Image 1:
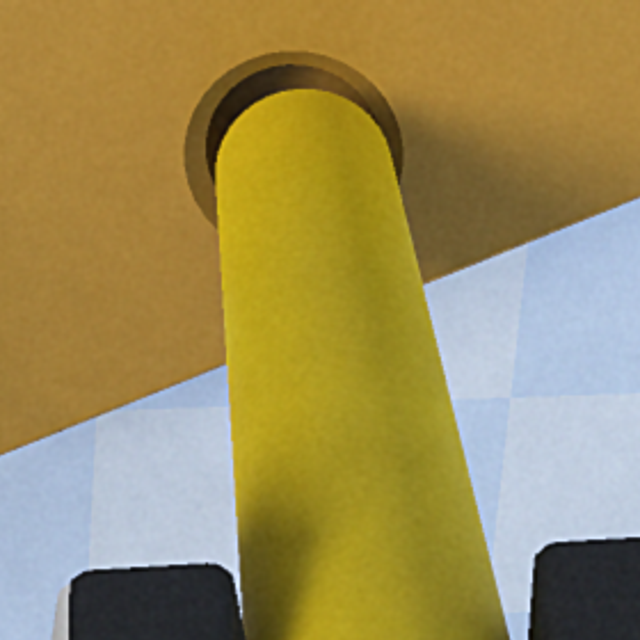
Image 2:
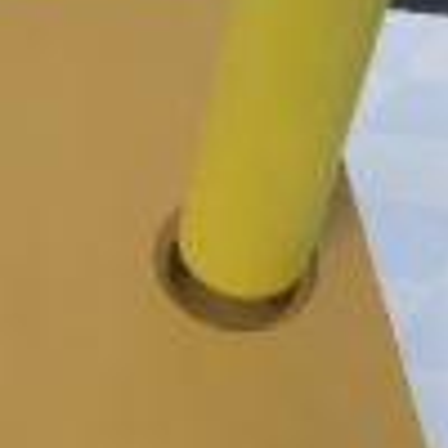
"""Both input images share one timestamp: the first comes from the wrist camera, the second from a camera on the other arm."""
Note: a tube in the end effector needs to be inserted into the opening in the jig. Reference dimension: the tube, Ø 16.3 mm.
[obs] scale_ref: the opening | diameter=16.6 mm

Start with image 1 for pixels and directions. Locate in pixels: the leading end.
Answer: (304, 175)
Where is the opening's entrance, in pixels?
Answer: (294, 158)
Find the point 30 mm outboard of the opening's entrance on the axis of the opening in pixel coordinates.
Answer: (299, 304)
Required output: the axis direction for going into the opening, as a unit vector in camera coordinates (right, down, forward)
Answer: [-0.06, -0.59, 0.80]
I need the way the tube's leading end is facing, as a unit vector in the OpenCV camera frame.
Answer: [-0.10, -0.58, 0.81]
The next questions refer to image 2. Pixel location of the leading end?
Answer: (244, 241)
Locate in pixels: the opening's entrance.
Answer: (236, 260)
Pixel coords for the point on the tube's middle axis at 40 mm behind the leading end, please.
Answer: (303, 24)
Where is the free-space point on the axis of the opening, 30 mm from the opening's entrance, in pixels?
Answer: (279, 114)
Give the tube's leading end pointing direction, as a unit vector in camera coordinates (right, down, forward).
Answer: [-0.12, 0.47, 0.87]
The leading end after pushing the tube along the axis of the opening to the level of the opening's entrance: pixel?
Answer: (240, 255)
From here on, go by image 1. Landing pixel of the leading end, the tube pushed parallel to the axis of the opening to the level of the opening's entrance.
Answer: (303, 162)
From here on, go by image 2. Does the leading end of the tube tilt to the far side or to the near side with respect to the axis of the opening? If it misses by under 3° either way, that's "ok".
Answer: ok
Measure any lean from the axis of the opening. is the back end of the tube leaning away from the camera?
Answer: yes
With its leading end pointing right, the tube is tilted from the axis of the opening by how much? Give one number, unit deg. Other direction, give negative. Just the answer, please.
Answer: 1
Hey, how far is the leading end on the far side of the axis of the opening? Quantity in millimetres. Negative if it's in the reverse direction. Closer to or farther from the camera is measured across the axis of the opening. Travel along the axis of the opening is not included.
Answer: 0.9
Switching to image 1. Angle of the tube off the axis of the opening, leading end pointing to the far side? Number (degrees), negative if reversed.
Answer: 1
